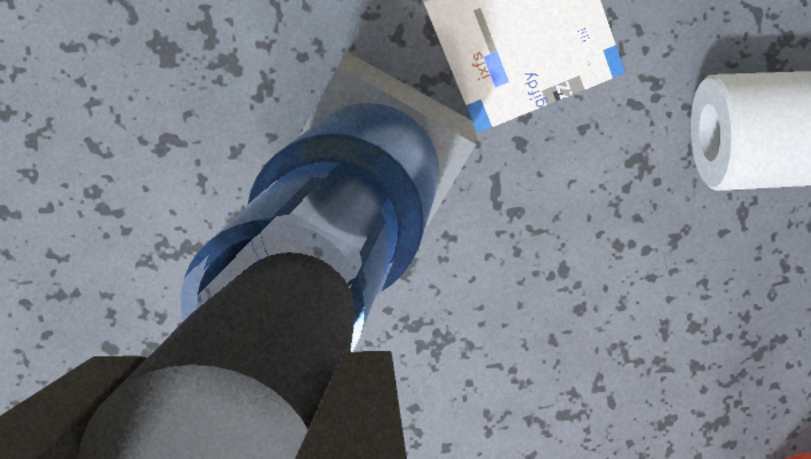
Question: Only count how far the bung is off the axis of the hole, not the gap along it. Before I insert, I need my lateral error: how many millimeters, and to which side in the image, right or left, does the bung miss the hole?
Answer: 4 mm, right
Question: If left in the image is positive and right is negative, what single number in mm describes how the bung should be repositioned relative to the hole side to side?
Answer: +4 mm
